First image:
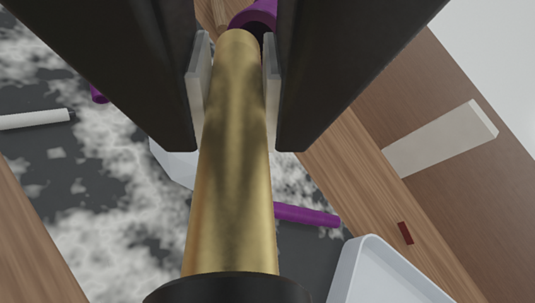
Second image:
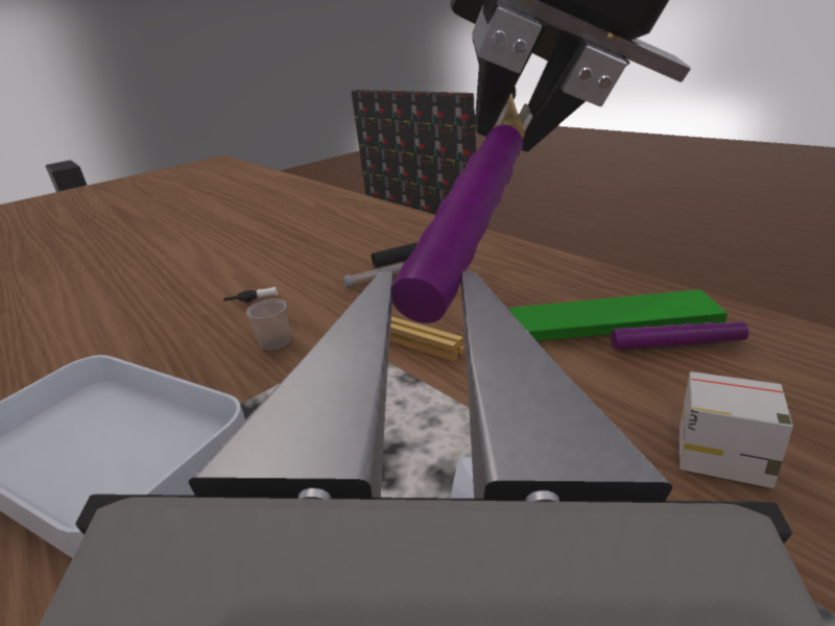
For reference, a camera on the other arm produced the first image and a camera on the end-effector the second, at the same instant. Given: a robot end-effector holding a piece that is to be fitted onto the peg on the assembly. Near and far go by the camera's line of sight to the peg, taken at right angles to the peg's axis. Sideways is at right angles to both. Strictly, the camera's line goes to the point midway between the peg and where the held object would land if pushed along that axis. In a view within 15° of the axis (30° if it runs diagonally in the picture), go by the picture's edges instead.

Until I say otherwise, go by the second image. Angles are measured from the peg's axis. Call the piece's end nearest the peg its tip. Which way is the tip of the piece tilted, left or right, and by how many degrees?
Right, 19 degrees
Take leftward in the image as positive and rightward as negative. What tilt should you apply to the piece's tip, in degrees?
19°
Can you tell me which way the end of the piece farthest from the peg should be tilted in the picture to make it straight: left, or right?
Right
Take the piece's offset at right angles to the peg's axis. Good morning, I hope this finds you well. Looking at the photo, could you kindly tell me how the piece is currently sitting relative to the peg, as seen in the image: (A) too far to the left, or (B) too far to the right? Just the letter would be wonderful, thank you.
A
